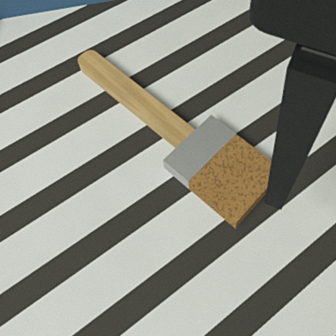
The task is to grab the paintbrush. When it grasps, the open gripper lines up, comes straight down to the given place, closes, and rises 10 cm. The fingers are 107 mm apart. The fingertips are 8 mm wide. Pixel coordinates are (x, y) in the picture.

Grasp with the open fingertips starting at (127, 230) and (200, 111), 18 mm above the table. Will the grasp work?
No.
